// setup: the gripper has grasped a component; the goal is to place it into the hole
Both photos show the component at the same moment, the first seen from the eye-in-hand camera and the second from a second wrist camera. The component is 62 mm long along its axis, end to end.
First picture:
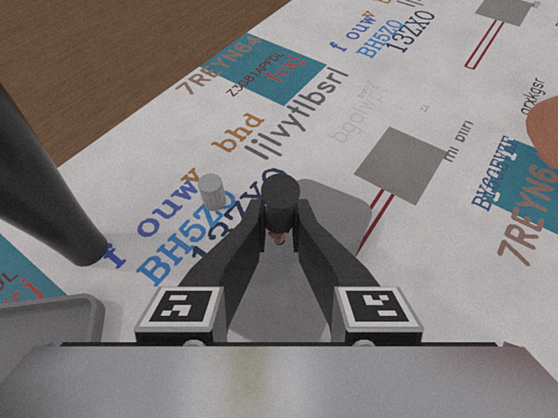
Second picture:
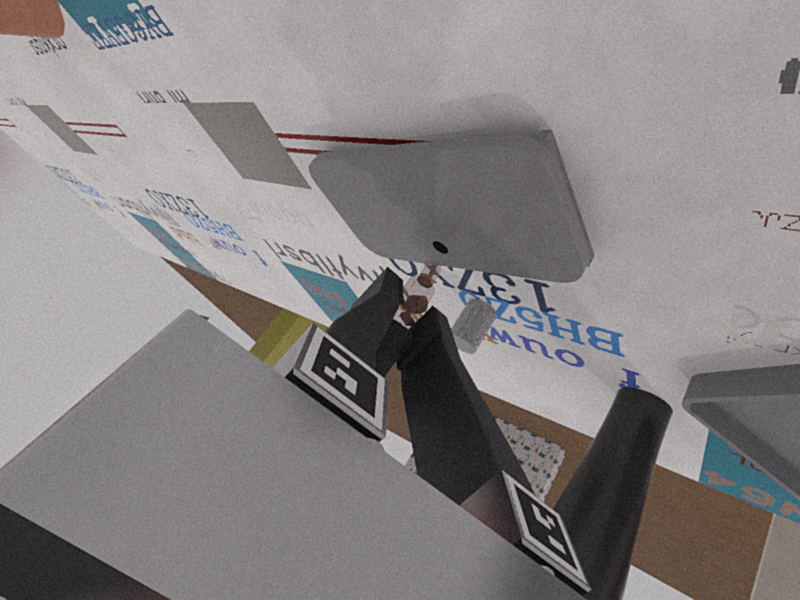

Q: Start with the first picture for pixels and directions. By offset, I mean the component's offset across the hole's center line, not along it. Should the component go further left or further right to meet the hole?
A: right
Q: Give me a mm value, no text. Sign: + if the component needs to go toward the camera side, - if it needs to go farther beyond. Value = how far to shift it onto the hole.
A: -5
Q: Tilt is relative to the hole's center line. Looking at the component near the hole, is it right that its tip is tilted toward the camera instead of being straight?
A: No
